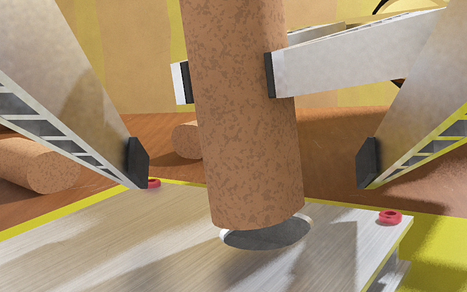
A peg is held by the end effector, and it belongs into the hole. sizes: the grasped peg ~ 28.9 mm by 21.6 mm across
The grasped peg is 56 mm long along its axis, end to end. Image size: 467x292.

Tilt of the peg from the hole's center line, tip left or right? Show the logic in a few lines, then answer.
Tip at [259, 210]
50 mm back along its center line: [235, 19]
If it were straight, that would be at [251, 17]
The difference has a component of 16.3 px left
At about 4.07 px/mm, that's 16.3 / 4.07 = 4.0 mm
Its top leans asin(4.0 / 50) = 5° that way, so its tip points right
=> right
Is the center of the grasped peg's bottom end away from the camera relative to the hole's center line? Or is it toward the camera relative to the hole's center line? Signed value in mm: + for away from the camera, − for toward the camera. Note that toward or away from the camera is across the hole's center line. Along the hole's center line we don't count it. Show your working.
Tip at [259, 210], hole at [267, 228]
Gap along the axis ≈ 8.5 mm
Pushed straight in, it lands at [260, 240]
Its miss has a component of 11.4 px toward the camera
Scale that way ≈ 1.37 px/mm
Offset = 11.4 / 1.37 = 8.3 mm
=> -8.3
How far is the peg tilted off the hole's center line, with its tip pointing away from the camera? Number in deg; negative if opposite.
-2
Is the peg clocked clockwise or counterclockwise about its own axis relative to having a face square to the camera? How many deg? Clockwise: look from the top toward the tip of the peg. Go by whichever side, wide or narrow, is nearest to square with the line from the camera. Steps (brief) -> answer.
Across its tip, its midline runs from [226, 208] to [295, 213]
Square to the camera, that would run from [219, 215] to [299, 205]
So it's rolled about 31° clockwise
=> 31° clockwise
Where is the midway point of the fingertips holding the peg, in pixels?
[225, 79]
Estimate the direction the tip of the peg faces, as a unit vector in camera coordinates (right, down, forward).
[0.12, 0.96, 0.23]
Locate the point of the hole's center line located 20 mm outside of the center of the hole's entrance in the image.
[264, 161]
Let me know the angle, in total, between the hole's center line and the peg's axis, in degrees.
5
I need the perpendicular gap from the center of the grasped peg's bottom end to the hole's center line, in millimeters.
8.6
